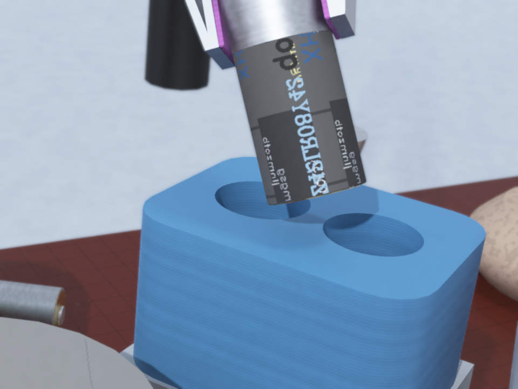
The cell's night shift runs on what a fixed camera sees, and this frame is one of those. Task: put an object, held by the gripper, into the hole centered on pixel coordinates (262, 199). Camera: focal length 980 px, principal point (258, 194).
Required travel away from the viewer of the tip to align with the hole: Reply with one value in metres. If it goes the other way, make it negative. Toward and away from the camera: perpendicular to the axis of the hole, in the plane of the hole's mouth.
0.0155

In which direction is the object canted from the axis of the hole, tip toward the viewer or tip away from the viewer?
Toward

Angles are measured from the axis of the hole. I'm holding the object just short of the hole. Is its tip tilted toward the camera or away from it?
Toward the camera.

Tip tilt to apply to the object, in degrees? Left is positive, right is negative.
+20.4°

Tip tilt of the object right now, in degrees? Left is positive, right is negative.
-20.4°

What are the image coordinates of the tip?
(317, 194)

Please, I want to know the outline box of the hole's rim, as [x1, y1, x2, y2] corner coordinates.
[215, 181, 310, 219]

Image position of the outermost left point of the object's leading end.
(268, 206)

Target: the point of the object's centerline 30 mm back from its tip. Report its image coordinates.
(284, 52)

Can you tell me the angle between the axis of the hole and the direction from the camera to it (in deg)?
67.6°

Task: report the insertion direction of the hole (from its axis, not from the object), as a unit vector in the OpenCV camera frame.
[-0.10, 0.92, 0.38]

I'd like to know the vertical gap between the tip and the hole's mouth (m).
0.0090 m

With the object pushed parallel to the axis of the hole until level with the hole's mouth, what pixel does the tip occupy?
(312, 233)

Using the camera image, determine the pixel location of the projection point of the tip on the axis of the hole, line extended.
(267, 162)
